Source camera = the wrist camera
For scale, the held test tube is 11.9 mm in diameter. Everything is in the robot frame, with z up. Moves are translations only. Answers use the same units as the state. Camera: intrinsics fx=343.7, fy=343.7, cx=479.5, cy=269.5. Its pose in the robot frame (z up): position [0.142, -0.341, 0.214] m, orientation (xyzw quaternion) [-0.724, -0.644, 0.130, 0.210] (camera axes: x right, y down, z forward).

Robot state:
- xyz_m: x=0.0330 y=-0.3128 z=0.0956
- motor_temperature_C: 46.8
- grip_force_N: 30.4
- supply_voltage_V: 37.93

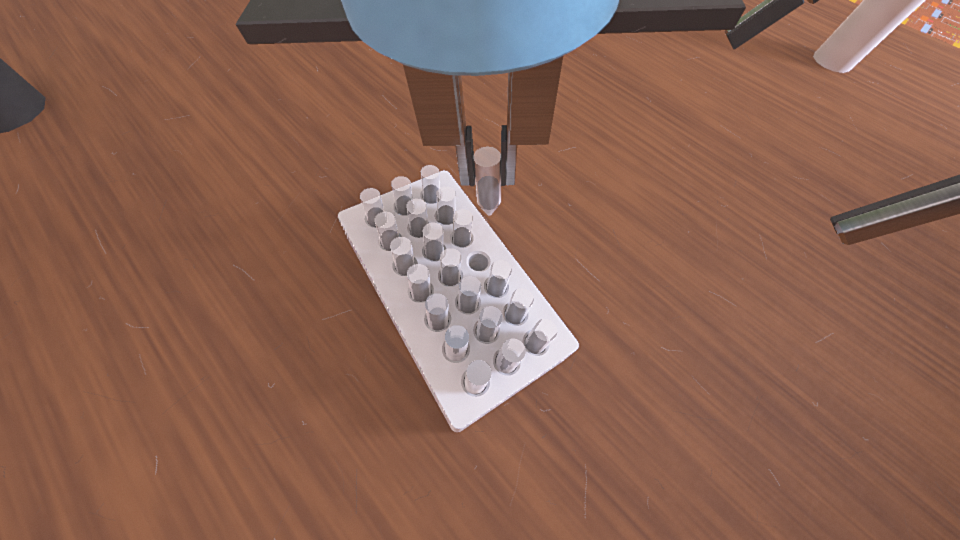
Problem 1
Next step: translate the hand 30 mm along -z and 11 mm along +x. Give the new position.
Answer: x=0.0440 y=-0.3128 z=0.0656
